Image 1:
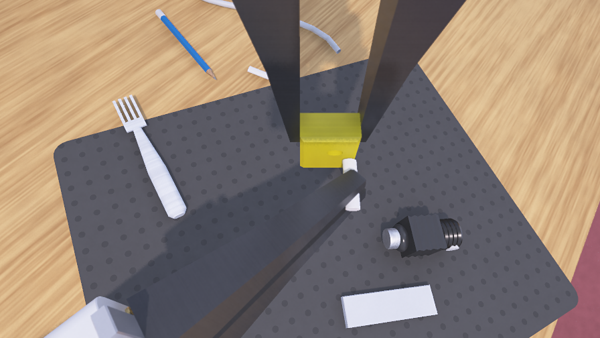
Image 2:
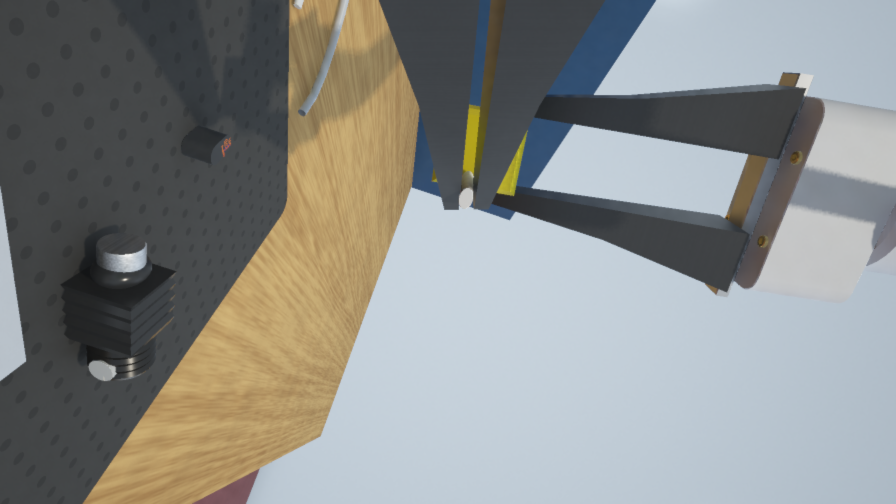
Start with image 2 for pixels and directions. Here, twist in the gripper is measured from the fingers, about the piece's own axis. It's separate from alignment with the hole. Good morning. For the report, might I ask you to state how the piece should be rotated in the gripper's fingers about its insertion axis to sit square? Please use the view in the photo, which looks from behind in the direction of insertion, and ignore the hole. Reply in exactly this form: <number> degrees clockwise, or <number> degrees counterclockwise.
14 degrees counterclockwise
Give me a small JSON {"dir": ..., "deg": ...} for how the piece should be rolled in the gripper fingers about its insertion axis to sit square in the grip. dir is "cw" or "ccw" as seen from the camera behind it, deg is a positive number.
{"dir": "ccw", "deg": 14}
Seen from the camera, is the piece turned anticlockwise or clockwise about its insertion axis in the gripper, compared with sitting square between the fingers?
Clockwise
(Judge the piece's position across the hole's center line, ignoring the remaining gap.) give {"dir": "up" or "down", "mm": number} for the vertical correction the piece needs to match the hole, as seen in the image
{"dir": "up", "mm": 7.3}
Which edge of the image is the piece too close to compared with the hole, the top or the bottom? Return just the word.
bottom
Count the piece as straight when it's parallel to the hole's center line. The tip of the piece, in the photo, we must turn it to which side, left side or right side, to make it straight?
right
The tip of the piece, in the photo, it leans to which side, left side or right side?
left
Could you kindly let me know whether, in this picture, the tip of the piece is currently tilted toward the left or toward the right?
The tip is tilted toward the left.
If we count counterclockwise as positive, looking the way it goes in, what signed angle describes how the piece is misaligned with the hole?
-5°
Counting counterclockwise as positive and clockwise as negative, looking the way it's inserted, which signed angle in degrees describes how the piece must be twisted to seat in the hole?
5°
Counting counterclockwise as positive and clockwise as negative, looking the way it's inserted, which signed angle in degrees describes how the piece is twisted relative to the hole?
-5°
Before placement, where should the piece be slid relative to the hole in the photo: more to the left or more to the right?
It should be slid more to the right.
